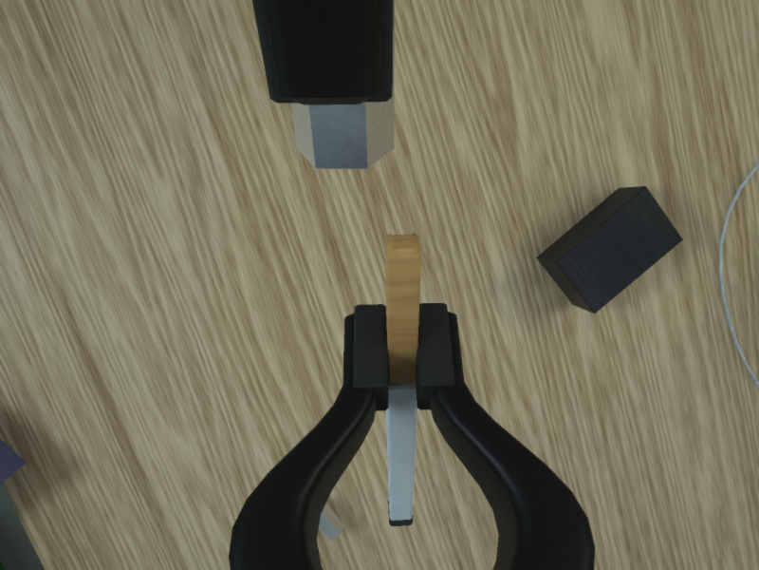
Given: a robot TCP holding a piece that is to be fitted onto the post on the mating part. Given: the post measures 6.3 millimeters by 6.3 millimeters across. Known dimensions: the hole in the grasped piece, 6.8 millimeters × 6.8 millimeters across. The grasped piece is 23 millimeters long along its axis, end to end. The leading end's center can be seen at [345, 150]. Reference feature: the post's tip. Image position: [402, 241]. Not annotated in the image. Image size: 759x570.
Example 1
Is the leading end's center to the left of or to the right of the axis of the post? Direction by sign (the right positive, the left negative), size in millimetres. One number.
-9

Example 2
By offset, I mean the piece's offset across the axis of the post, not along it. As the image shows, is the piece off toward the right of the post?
No

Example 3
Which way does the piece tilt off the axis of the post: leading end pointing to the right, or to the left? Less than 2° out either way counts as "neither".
neither

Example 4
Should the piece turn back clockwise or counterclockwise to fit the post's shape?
counterclockwise

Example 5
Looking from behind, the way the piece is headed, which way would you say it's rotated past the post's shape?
Clockwise.

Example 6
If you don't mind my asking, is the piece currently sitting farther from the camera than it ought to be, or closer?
farther

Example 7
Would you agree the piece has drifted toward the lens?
No

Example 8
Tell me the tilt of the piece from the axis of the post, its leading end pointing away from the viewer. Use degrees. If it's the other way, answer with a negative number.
-2.9

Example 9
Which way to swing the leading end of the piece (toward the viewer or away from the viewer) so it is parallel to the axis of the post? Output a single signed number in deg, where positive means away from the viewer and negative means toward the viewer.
+2.9

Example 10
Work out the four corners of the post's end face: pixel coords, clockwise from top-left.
[387, 233], [415, 231], [418, 250], [389, 251]

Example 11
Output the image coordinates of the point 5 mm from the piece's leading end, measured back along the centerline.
[343, 119]

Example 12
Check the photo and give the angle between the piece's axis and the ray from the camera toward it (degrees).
64.5°

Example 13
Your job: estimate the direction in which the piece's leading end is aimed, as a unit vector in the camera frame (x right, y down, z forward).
[0.01, 0.75, 0.66]

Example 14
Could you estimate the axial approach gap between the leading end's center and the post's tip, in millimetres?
17 mm

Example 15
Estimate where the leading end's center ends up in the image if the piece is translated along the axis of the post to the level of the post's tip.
[352, 234]

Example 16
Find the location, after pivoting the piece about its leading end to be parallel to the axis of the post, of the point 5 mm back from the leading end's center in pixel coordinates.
[343, 120]
